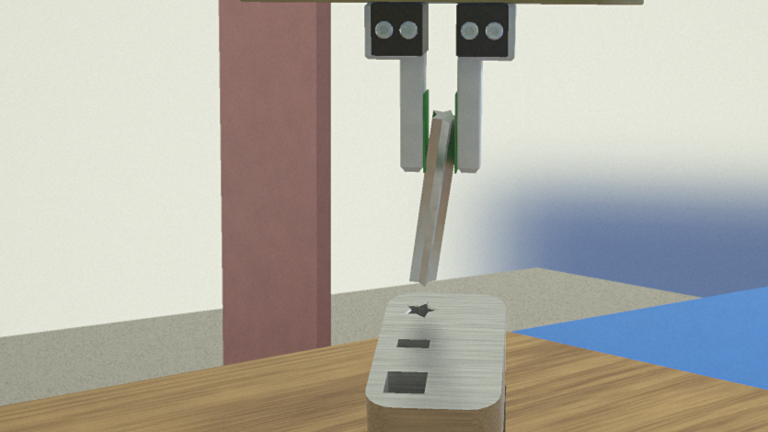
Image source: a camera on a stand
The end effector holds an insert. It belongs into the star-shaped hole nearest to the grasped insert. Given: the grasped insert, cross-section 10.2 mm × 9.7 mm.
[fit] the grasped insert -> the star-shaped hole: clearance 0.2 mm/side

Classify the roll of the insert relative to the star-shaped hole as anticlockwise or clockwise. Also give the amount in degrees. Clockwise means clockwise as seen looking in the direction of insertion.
Anticlockwise, 2 degrees

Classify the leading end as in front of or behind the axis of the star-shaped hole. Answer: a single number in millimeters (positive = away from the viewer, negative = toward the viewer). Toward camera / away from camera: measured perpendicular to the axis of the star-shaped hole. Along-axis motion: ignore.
4.3

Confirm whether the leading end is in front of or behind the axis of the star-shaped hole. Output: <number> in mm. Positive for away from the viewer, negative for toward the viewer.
4.3

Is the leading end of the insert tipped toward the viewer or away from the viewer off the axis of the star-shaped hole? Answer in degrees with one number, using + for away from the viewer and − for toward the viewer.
9

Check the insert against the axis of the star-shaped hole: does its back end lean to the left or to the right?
Right

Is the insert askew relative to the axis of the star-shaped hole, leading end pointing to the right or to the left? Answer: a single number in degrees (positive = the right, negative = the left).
-8
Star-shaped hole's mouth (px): [420, 309]
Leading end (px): [421, 278]
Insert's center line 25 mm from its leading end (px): [430, 220]
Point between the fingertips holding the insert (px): [441, 170]
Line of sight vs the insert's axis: 55 degrees
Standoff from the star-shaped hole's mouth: 10.5 mm
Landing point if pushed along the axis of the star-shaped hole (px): [422, 303]
